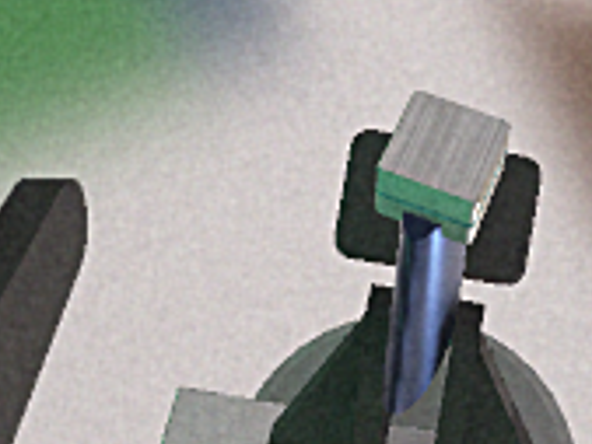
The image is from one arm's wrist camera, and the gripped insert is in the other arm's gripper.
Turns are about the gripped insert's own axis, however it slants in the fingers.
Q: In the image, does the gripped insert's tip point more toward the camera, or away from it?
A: toward
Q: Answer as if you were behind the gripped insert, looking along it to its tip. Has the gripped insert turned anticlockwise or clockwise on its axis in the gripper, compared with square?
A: anticlockwise
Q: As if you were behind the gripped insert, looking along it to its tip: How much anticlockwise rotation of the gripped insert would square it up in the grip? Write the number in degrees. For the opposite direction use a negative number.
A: -11
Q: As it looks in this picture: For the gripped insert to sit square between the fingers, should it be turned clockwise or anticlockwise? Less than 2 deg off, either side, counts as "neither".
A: anticlockwise
